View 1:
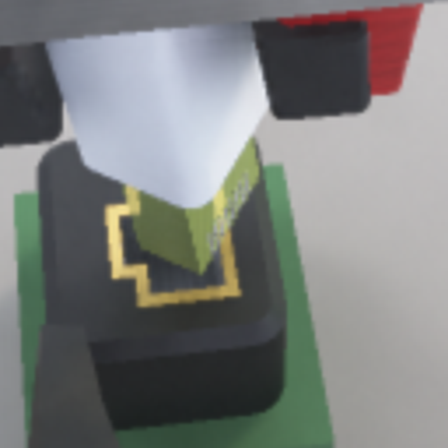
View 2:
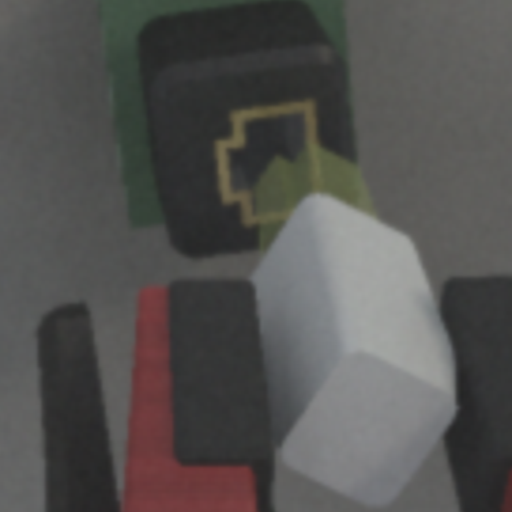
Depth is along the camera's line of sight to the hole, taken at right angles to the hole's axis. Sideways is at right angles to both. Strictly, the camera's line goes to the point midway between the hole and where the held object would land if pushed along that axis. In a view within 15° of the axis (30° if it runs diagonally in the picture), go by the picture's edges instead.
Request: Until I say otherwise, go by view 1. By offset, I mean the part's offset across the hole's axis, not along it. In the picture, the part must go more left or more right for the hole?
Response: More left
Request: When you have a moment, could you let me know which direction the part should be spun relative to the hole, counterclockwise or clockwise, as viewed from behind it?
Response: Counterclockwise
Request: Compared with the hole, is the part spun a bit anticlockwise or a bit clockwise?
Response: clockwise
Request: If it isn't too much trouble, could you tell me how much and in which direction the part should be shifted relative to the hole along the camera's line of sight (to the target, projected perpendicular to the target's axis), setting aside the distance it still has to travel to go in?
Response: 1.0 mm away from the camera
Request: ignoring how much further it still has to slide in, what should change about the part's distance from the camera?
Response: make it farther
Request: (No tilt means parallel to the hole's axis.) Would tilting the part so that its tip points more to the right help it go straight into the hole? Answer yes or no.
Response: no
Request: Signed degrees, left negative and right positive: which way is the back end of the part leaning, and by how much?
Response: -6°
